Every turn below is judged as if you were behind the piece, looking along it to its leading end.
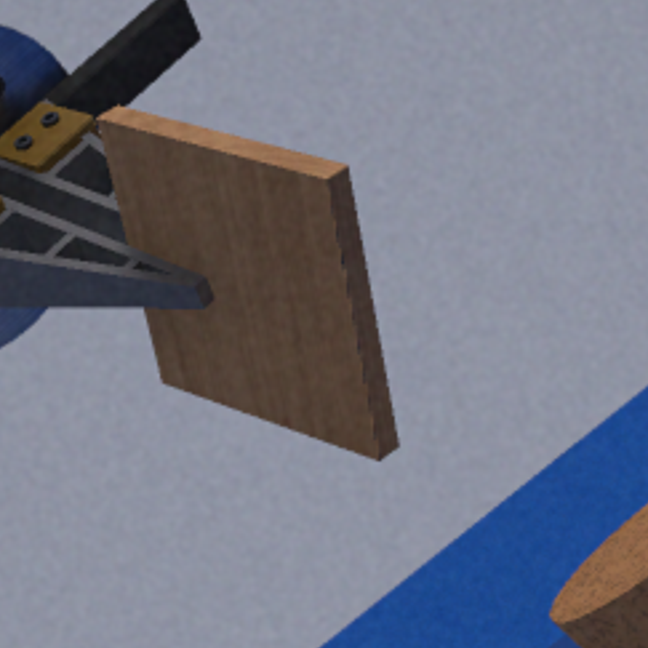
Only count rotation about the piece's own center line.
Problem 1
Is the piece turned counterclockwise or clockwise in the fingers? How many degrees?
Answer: 11.8° counterclockwise
